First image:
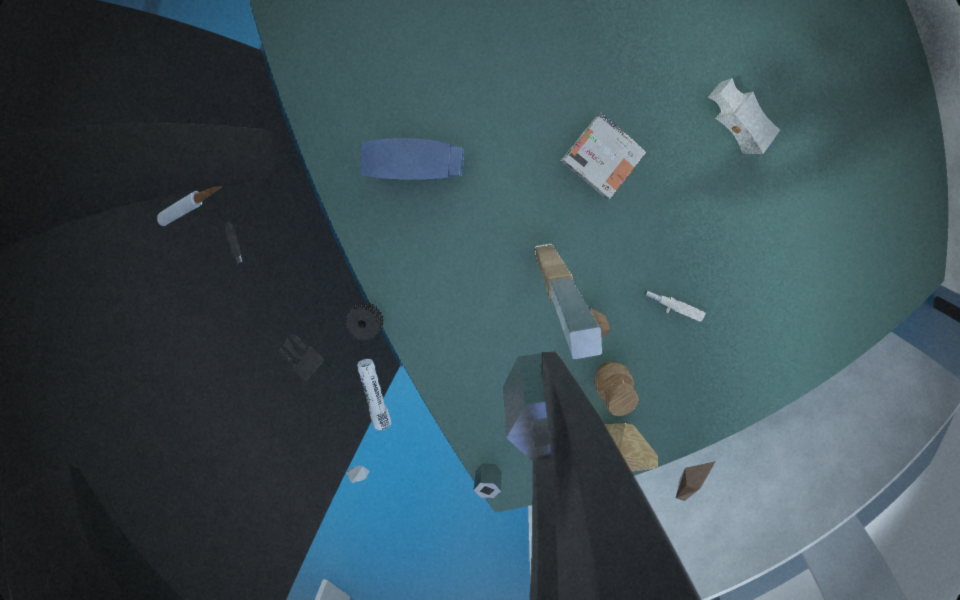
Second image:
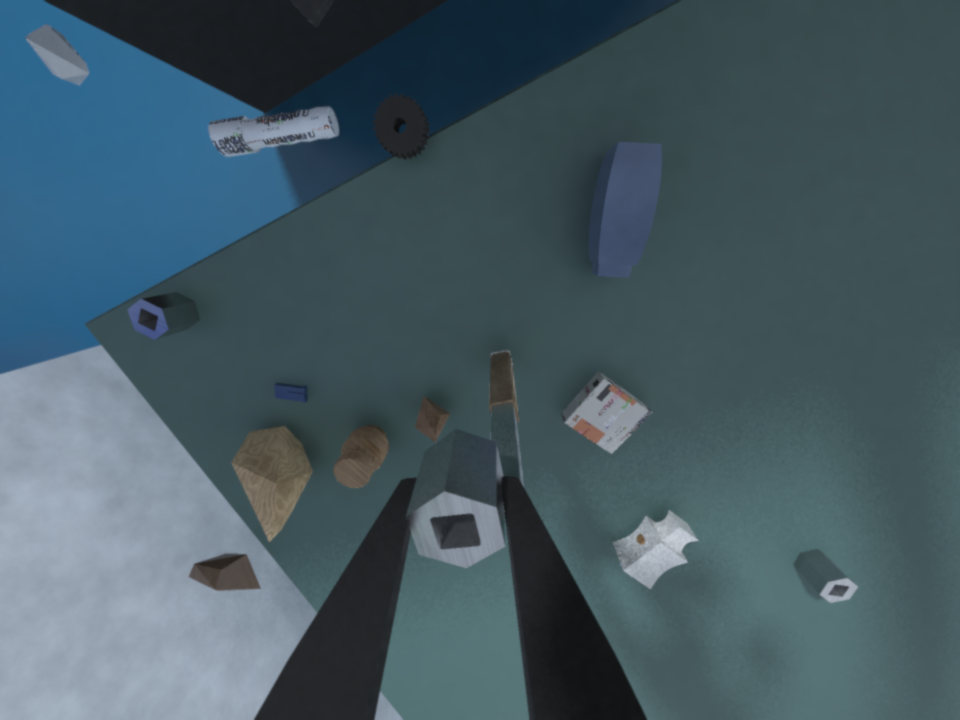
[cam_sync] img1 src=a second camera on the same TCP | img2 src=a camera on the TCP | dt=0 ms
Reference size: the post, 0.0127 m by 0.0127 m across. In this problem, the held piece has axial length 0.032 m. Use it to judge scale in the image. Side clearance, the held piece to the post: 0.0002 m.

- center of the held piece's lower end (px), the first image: (539, 381)
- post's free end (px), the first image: (586, 343)
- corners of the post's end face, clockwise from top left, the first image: (569, 332), (600, 327), (602, 354), (572, 359)
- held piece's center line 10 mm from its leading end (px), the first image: (542, 395)
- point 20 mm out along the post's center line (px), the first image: (597, 369)
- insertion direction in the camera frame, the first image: [0.07, -0.34, 0.94]
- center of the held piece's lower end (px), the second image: (464, 463)
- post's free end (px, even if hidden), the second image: (507, 498)
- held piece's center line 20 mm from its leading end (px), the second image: (459, 502)
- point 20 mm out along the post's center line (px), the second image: (509, 538)
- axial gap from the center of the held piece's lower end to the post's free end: 2.9 mm
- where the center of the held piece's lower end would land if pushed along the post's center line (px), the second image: (465, 458)
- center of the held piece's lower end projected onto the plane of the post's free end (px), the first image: (539, 377)

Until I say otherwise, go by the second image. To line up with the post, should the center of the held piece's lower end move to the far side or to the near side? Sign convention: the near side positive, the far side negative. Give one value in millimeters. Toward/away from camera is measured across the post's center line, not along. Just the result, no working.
-17.6

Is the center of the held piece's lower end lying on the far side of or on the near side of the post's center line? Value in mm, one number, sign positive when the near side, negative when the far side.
17.6

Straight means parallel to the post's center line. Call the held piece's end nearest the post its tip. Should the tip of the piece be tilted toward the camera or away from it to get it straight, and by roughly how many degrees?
Away from the camera, 3°

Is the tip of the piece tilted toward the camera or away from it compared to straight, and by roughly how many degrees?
Toward the camera, 3°

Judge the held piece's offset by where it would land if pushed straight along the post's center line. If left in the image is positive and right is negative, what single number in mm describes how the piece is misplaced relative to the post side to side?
+17.1 mm

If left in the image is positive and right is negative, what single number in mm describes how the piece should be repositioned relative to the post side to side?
-17.1 mm

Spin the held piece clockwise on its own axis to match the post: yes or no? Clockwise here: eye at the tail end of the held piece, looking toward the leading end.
no

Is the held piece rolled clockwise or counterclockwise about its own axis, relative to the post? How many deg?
2° clockwise
